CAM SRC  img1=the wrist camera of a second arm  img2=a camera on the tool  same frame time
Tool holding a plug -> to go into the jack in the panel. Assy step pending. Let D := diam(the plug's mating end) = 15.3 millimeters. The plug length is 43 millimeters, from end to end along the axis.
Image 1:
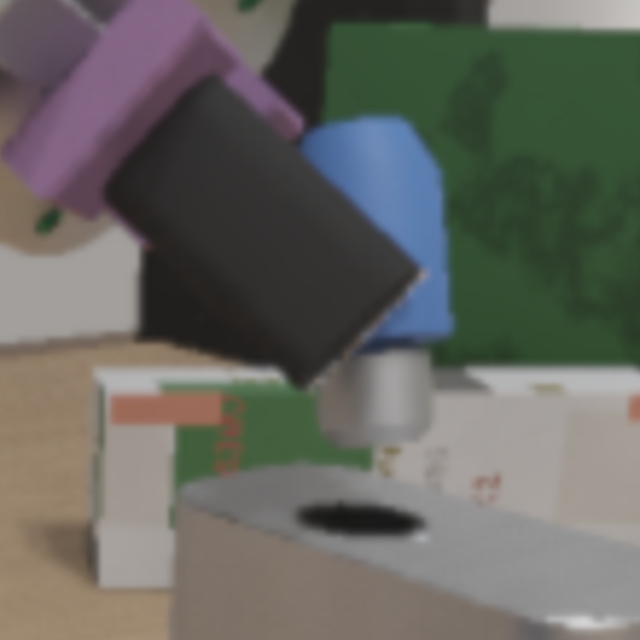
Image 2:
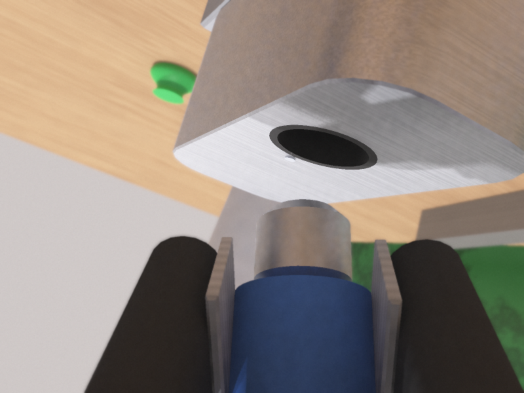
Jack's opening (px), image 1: (359, 520)
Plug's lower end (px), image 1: (377, 444)
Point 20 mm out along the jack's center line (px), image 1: (372, 378)
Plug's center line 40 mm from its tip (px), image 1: (356, 152)
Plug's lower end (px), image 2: (303, 212)
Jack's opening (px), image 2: (322, 148)
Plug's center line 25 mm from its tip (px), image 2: (301, 369)
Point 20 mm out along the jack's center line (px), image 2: (292, 264)
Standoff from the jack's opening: 11.1 mm
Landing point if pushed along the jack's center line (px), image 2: (319, 151)
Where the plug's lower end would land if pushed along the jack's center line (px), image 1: (370, 522)

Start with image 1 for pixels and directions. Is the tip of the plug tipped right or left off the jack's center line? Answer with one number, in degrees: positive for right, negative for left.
9.0

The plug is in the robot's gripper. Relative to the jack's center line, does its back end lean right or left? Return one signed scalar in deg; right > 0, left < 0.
-9.0

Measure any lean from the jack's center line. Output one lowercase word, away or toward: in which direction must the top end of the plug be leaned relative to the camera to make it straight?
toward

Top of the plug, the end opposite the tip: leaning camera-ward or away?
Away

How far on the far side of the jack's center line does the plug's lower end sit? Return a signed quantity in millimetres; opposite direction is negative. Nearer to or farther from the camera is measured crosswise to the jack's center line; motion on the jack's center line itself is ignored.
-0.7

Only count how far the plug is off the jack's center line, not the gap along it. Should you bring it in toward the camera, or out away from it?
Out away from it

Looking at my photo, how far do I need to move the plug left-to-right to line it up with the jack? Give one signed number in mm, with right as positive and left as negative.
-1.5 mm
